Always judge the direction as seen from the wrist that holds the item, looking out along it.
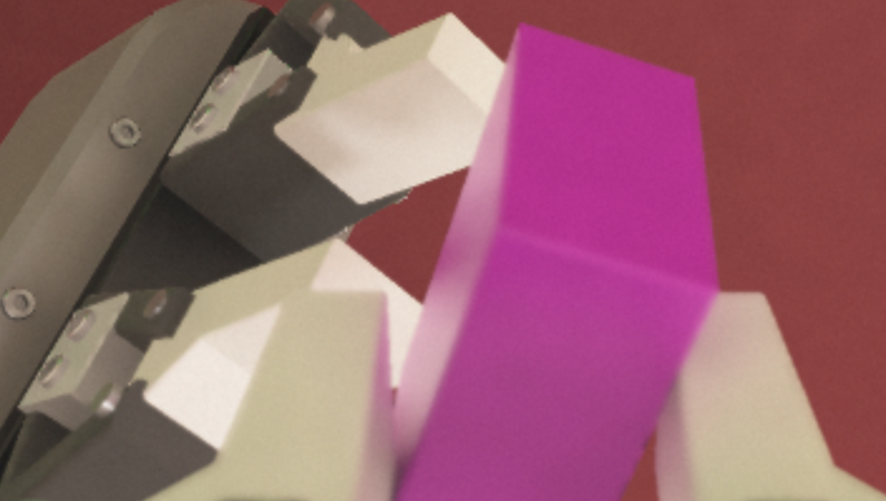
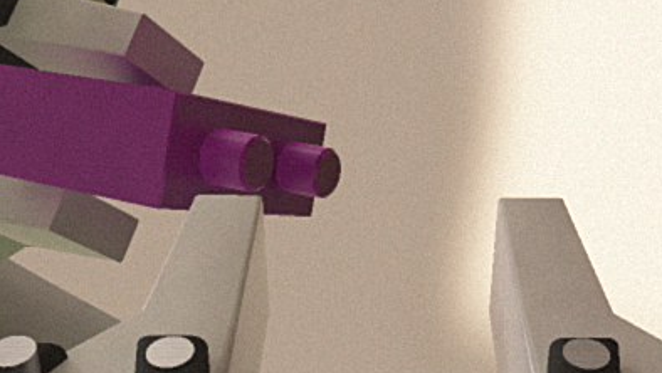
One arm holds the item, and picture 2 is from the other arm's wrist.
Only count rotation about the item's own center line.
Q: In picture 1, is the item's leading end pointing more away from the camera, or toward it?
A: Away
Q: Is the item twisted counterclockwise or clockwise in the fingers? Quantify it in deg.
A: 17 deg clockwise
